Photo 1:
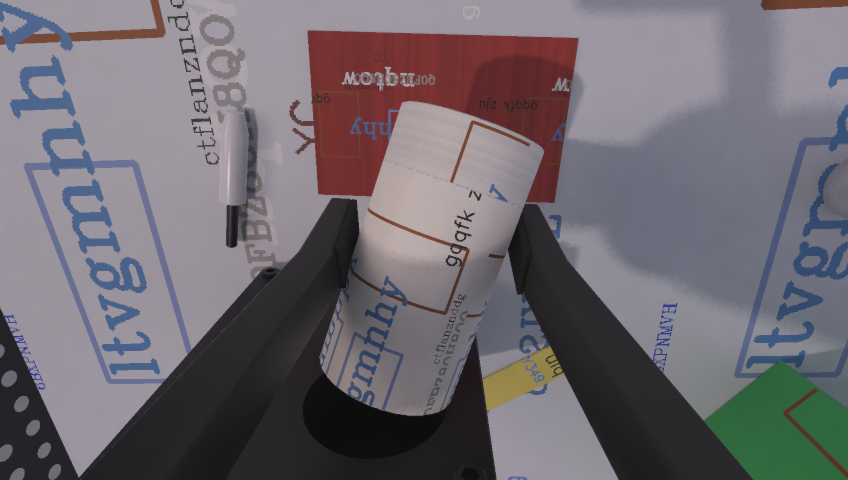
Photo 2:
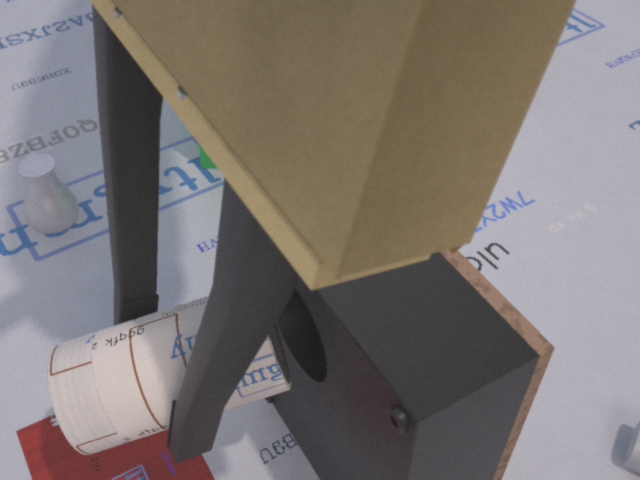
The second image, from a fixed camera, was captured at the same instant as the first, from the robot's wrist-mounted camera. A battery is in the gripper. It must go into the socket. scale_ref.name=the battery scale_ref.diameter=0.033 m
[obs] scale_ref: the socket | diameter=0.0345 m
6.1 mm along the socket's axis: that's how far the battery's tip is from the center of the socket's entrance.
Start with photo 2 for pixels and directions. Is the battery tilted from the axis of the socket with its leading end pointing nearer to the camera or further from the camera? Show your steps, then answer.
If it were straight, the battery would be seen about 75° from end-on
It's seen about 96° from end-on
Its rear end leans 96 - 75 = 21° further from the camera, so its leading end points nearer to the camera
Final answer: Nearer
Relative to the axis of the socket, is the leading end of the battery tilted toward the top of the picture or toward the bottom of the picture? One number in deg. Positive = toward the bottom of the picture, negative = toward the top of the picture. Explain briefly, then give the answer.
Leading end at (274, 333)
50 mm back along its center line: (110, 387)
If it were straight, that would be at (107, 410)
The difference has a component of 21.0 px toward the top of the picture
At about 3.62 px/mm, that's 21.0 / 3.62 = 5.8 mm
Its rear end leans asin(5.8 / 50) = 7° that way, so its leading end points toward the bottom of the picture
Final answer: 7
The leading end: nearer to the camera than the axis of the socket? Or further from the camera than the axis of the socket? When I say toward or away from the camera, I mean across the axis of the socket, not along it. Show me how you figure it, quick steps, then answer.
Photo 2: leading end at (274, 333), socket at (296, 327)
Photo 1: leading end at (386, 373), socket at (376, 398)
Let g be the gap along the axis, d the offset away from photo 2's camera, and s the offset downward in photo 2
s ≈ -0.9 mm
In photo 2 it looks 6.6 mm out along the axis: 0.96 g + 0.29 d = 6.6
In photo 1 it looks 2.6 mm across the axis (right is positive): 0.68 d - 0.73 s = 2.6
Solving: g = 6.0 mm, d = 2.9 mm
Final answer: Further
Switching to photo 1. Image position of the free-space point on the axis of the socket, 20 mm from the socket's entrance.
(374, 328)
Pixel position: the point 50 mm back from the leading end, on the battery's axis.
(455, 175)
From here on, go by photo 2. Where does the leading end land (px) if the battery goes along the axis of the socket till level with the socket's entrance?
(292, 325)
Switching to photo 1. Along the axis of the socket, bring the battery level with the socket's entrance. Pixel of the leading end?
(386, 393)
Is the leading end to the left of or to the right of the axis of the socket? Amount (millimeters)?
Right, 2.6 mm
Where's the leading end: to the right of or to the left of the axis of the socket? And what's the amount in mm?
Right, 2.6 mm
